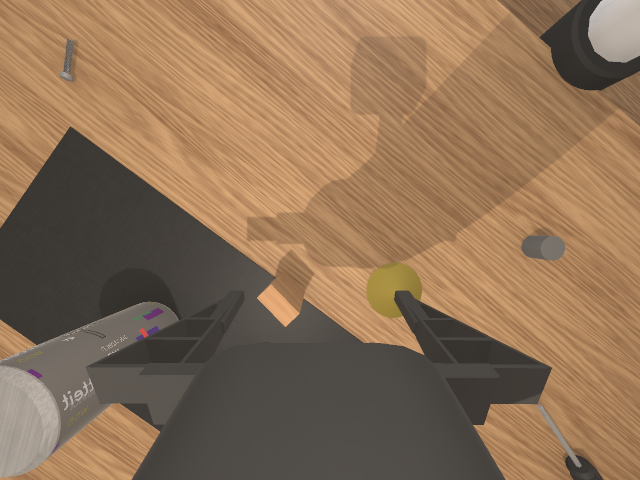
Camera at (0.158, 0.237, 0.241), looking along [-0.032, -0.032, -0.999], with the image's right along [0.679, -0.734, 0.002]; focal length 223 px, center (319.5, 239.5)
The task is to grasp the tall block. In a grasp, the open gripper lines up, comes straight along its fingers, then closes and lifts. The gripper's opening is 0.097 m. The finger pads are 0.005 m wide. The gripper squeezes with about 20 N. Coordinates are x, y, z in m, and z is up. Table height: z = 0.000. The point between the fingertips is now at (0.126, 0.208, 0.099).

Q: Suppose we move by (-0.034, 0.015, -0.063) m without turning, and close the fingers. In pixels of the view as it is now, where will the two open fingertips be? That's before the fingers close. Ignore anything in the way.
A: (230, 291) and (334, 291)

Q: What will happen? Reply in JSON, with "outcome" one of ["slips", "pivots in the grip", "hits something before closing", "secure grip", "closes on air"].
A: {"outcome": "secure grip"}

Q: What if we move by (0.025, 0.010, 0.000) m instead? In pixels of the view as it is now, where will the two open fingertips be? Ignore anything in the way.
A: (258, 256) and (409, 257)

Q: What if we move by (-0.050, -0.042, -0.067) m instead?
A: (265, 342) and (366, 342)
